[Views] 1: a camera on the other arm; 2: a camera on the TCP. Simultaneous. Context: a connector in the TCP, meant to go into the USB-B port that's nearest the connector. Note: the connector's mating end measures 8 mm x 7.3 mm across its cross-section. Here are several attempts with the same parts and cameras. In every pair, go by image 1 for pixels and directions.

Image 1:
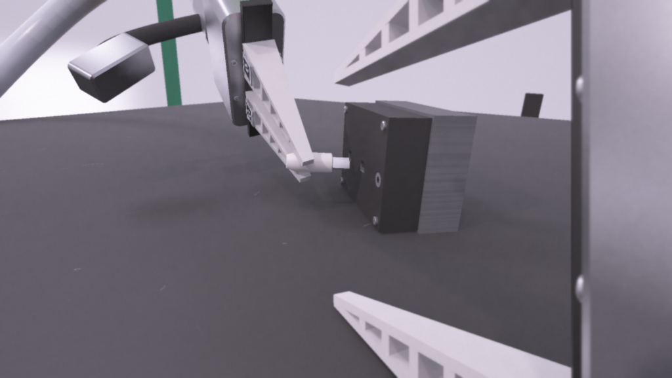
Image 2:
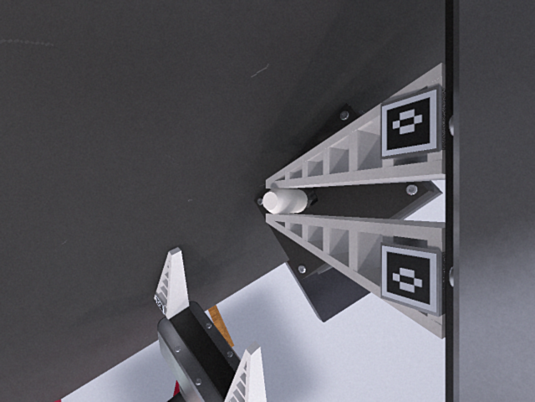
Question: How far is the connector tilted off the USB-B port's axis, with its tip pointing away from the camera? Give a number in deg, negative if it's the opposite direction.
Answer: -3
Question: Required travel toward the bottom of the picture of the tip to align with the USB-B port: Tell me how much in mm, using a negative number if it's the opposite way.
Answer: +1.8
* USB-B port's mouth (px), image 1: (362, 166)

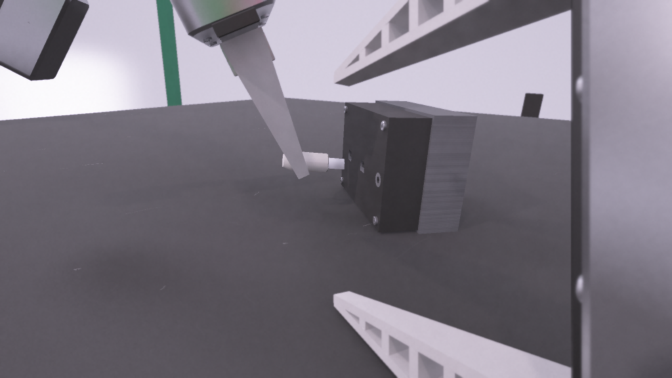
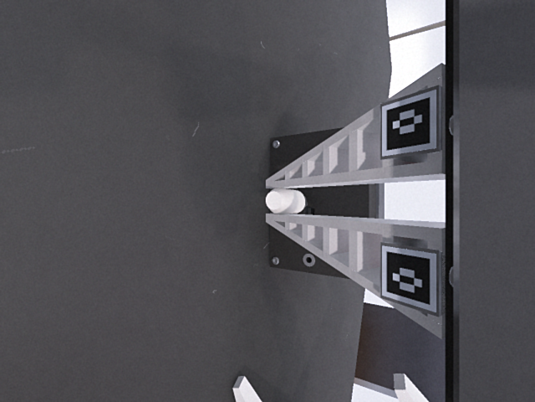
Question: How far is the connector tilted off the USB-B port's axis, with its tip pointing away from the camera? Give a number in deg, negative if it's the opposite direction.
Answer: 0
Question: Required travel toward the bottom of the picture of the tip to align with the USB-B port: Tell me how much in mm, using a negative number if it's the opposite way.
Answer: +1.5
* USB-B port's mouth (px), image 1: (362, 166)

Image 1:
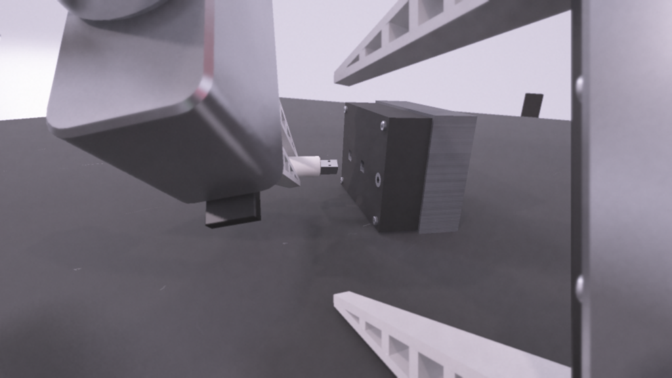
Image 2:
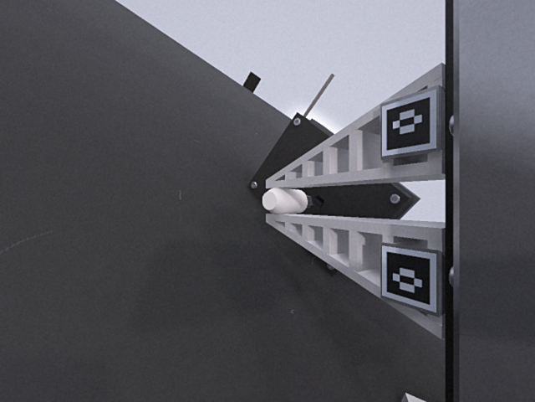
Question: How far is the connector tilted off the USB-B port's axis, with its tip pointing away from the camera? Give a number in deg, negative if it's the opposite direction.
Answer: -2
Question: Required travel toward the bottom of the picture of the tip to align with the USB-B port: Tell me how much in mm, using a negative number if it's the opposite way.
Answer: +0.2
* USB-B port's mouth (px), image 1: (362, 166)

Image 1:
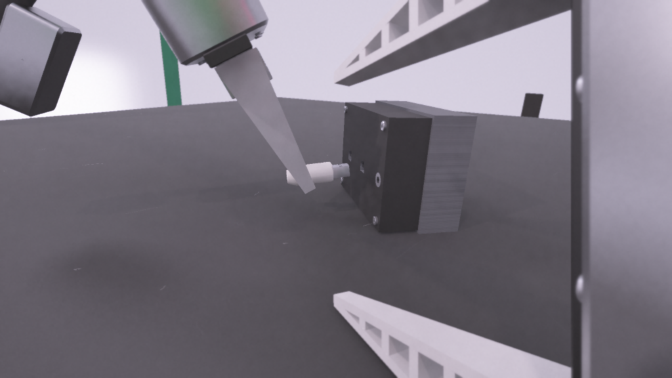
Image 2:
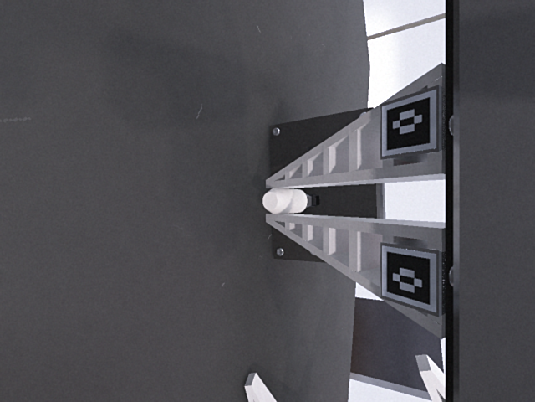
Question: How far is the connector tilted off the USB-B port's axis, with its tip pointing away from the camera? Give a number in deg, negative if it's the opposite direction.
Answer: -2
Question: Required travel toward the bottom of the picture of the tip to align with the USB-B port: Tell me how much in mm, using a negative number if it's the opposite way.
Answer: -2.1
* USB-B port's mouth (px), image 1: (362, 166)

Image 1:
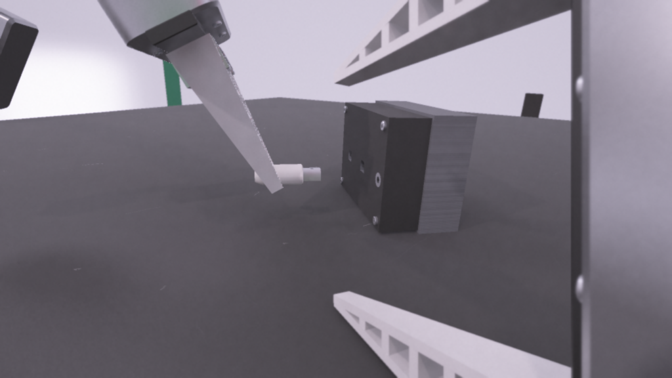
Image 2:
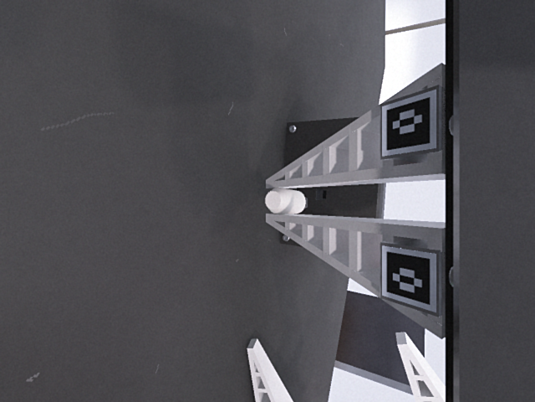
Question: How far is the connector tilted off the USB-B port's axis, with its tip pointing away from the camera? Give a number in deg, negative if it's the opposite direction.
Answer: -3
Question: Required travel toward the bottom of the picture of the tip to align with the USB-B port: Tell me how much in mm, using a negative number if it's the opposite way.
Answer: -4.6
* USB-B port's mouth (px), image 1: (362, 166)
